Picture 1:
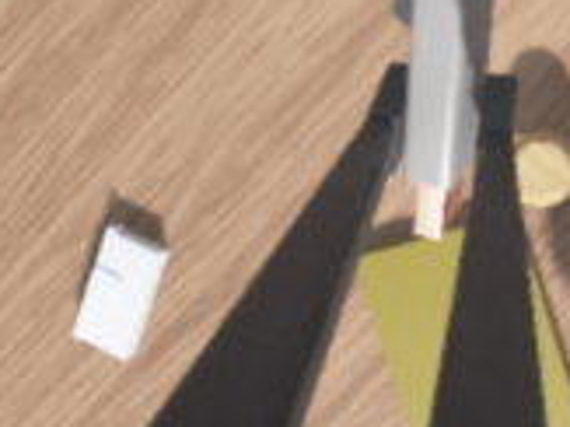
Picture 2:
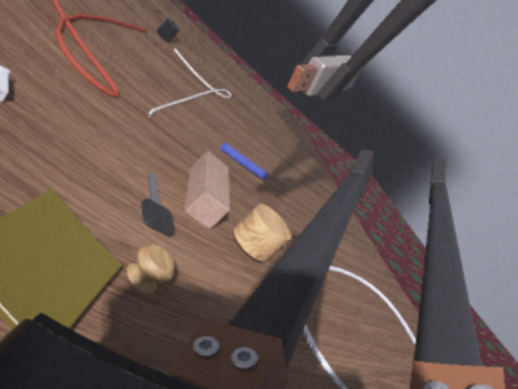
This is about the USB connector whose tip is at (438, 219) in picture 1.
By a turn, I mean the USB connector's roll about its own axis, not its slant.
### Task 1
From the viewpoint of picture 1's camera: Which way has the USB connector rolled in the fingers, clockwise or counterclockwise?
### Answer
clockwise
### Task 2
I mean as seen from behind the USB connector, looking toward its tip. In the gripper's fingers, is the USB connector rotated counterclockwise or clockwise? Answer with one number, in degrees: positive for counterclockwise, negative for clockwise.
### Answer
-13
